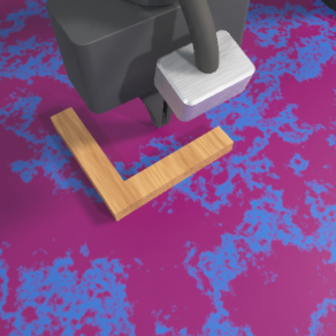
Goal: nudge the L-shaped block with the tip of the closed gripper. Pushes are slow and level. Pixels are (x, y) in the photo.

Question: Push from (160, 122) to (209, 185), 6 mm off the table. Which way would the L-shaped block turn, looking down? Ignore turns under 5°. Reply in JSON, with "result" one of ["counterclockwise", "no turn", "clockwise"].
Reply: {"result": "clockwise"}

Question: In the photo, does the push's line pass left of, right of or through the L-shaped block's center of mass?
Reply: Right of it

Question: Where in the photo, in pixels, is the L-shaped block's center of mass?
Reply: (133, 162)
